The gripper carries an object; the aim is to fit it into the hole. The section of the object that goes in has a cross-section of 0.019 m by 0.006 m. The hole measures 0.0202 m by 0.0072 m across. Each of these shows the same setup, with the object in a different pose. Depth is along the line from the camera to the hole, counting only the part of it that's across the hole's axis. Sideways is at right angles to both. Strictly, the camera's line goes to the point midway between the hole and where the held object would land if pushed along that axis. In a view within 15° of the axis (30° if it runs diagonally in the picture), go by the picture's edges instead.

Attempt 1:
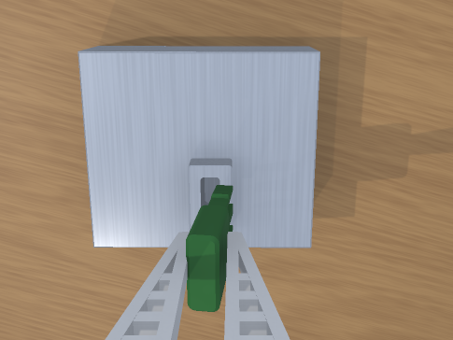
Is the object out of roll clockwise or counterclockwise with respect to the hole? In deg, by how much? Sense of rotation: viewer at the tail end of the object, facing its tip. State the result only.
0°
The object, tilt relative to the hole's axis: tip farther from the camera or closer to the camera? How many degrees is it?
1° closer
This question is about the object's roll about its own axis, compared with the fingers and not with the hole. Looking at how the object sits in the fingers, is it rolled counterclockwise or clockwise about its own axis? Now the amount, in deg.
0°
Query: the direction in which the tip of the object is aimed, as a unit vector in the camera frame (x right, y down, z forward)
[0.12, -0.23, 0.97]

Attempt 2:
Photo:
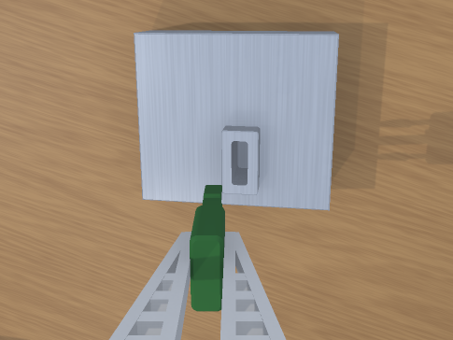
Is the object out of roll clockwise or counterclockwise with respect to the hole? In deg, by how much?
0°
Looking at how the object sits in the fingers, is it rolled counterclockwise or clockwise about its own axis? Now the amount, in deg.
0°
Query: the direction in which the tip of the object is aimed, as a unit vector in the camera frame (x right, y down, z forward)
[0.00, -0.23, 0.97]

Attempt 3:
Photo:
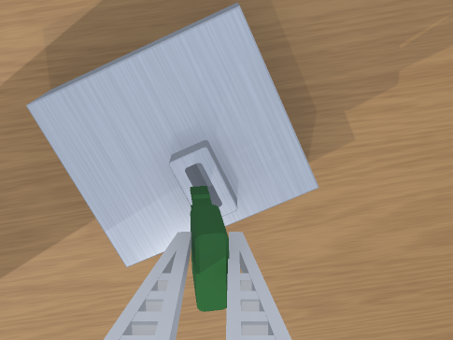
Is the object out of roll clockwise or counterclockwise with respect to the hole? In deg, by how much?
24° clockwise
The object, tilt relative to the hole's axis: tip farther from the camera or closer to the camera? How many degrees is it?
5° farther
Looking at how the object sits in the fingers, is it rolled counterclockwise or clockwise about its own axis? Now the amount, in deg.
0°
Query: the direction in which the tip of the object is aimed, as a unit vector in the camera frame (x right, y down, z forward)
[-0.16, -0.22, 0.96]

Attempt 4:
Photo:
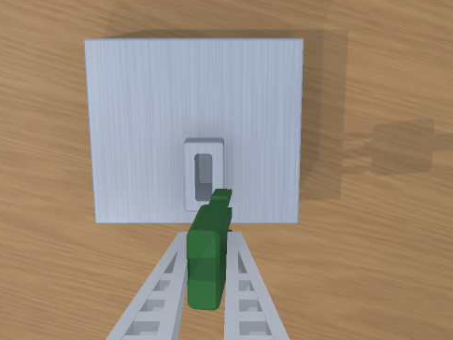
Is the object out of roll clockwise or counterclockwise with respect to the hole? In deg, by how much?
0°
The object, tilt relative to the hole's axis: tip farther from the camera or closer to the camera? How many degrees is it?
0°
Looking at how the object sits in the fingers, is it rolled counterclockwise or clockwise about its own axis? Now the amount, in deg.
0°
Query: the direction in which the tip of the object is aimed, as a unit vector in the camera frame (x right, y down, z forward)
[0.11, -0.17, 0.98]

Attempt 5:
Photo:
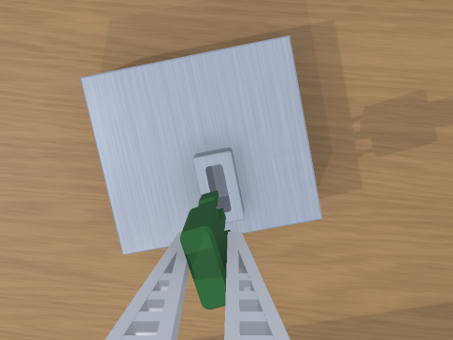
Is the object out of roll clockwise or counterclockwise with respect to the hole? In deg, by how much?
6° counterclockwise
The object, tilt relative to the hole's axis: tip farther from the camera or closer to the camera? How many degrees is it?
0°
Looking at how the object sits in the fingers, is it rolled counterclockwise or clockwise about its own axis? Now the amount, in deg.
17° counterclockwise
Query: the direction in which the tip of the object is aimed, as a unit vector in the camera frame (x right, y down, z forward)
[0.02, -0.13, 0.99]

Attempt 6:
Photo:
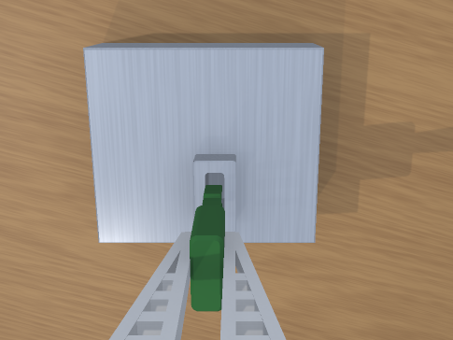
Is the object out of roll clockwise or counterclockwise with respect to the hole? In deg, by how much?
0°
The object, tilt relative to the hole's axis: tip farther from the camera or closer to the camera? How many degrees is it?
0°
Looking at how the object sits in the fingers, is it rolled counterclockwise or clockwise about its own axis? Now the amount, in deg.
0°
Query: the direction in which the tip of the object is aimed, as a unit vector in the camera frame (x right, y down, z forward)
[0.00, -0.23, 0.97]

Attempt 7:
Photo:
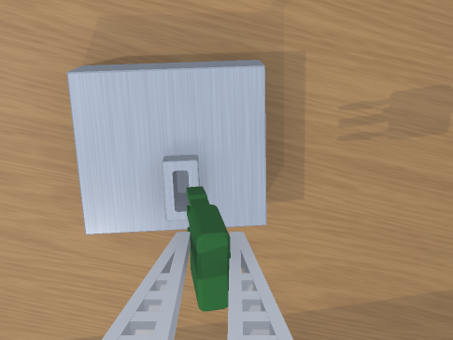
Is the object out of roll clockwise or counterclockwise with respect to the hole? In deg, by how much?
2° clockwise
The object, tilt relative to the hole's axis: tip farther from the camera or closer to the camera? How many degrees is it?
2° farther
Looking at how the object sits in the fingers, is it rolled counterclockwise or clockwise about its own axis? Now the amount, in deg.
0°
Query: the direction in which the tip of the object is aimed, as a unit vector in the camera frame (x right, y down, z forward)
[-0.21, -0.21, 0.96]

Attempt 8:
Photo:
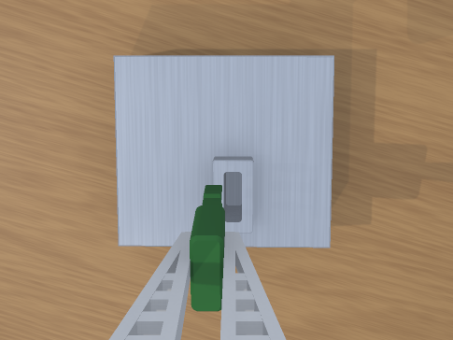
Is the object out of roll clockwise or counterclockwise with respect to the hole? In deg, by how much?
0°
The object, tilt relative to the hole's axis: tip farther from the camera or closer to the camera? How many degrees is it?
8° closer
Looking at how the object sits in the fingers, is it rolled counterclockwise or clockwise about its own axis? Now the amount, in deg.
0°
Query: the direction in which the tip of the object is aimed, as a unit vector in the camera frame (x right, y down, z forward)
[0.00, -0.23, 0.97]
